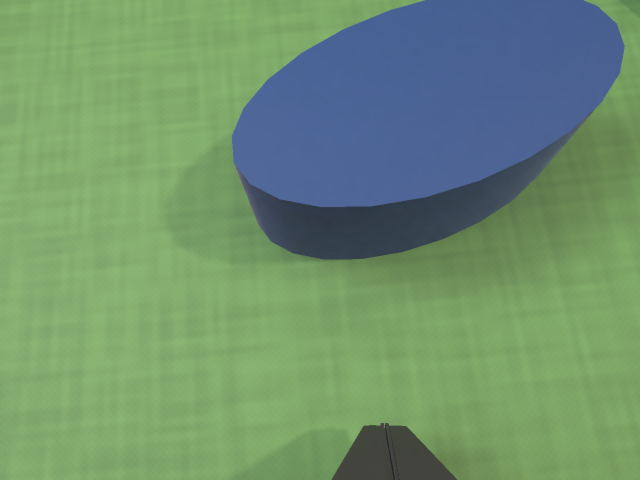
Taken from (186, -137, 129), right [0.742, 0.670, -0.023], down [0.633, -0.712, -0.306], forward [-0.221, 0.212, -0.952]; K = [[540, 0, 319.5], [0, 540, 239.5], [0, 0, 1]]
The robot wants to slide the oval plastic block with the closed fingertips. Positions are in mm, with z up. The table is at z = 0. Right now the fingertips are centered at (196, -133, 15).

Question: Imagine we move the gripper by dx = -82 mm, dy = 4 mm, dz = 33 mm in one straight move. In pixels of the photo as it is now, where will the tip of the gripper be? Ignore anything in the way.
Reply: (52, 89)

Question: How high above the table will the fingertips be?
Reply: 48 mm

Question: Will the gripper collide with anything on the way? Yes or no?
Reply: No

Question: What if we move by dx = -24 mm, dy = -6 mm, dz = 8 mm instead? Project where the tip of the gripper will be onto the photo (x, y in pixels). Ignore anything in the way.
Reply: (269, 373)

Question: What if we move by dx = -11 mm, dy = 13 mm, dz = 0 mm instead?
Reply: (385, 347)
